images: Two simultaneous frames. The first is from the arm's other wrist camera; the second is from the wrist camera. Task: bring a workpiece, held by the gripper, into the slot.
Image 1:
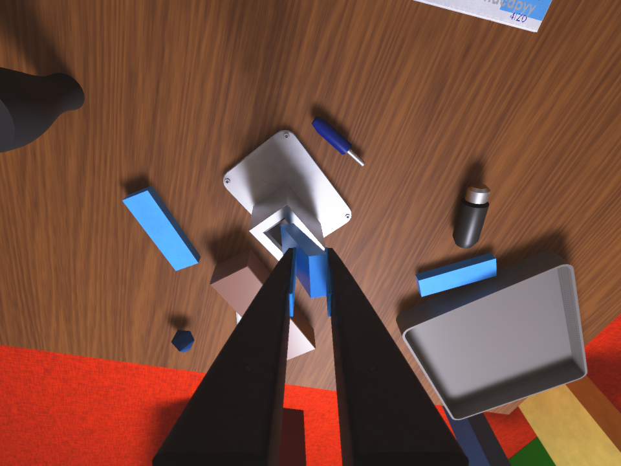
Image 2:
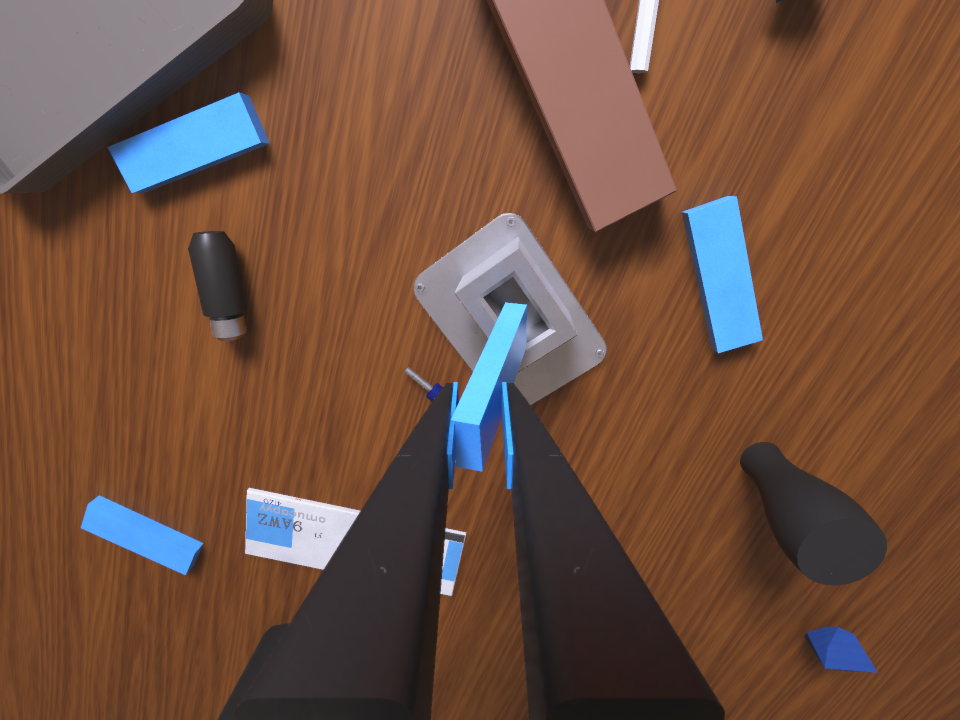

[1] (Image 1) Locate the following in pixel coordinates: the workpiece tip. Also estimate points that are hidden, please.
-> [288, 239]
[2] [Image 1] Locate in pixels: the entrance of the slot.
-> [288, 240]
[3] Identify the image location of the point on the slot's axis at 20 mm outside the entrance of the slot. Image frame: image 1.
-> [288, 256]
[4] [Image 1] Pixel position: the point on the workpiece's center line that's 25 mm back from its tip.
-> [296, 249]
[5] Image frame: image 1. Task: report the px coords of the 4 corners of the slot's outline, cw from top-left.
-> [266, 232], [284, 220], [308, 247], [291, 258]
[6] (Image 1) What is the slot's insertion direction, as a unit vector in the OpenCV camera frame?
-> [-0.07, -0.52, 0.85]
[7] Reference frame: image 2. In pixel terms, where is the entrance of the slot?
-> [516, 314]
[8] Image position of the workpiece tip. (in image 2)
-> [516, 325]
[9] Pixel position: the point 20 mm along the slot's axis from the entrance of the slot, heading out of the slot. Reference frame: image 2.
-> [516, 327]
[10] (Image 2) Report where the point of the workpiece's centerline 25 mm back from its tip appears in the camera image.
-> [502, 360]
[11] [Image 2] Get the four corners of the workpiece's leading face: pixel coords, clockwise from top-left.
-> [505, 302], [526, 304], [526, 347], [506, 344]
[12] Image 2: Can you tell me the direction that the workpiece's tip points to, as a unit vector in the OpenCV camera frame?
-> [0.27, -0.59, 0.76]
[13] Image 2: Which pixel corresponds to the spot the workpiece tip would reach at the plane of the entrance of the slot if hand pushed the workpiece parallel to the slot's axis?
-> [516, 322]
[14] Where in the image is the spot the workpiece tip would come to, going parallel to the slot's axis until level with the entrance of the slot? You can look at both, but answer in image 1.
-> [288, 235]
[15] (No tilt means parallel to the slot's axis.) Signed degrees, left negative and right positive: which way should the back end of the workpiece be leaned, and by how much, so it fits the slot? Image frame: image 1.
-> -11.7°
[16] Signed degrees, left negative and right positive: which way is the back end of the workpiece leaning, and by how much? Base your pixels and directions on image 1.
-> +11.7°
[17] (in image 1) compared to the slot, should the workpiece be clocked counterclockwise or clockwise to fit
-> counterclockwise
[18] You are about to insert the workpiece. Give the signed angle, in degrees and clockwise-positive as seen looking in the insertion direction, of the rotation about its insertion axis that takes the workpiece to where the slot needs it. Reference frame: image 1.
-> -36.0°
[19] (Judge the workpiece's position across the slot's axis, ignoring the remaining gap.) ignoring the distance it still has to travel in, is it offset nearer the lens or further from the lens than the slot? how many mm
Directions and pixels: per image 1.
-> nearer the lens, 4 mm
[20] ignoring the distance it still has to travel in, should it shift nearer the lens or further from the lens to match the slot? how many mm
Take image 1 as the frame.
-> further from the lens, 4 mm
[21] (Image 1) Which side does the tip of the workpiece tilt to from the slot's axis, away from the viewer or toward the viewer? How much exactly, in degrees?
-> 17.4° away
